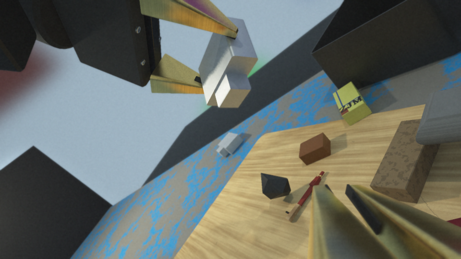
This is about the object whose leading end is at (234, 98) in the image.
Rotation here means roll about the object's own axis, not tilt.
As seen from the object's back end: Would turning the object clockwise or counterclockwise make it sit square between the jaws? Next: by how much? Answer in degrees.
Clockwise, 12°
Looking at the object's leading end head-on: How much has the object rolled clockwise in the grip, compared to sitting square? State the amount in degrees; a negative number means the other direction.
12
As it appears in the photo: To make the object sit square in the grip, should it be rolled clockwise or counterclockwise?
Counterclockwise
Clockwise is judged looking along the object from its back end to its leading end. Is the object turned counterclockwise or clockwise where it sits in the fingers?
Counterclockwise
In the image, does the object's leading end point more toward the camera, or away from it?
Toward
